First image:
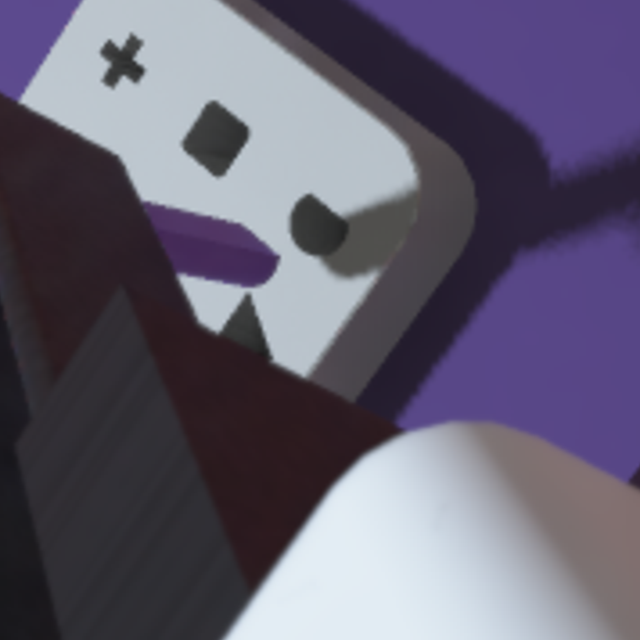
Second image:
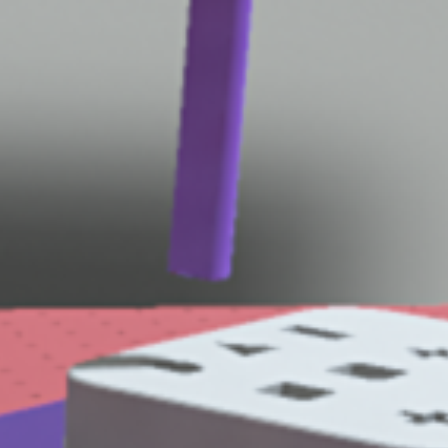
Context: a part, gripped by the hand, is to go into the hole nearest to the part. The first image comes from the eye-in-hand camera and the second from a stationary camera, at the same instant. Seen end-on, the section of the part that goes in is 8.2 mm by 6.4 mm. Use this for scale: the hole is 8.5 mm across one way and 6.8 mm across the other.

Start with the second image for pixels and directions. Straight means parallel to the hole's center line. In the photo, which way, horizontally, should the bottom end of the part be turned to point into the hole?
Right
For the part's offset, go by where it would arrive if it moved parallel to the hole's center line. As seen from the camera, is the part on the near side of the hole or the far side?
far
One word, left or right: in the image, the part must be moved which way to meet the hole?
left
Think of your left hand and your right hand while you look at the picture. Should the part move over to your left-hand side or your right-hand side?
It should move over to the left-hand side.
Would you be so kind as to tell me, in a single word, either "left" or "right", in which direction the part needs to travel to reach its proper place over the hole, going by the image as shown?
left
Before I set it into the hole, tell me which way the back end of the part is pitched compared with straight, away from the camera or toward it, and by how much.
Toward the camera by 1.6°
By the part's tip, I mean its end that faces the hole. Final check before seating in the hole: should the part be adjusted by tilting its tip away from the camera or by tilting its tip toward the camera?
It should be adjusted by tilting its tip 1.6° toward the camera.
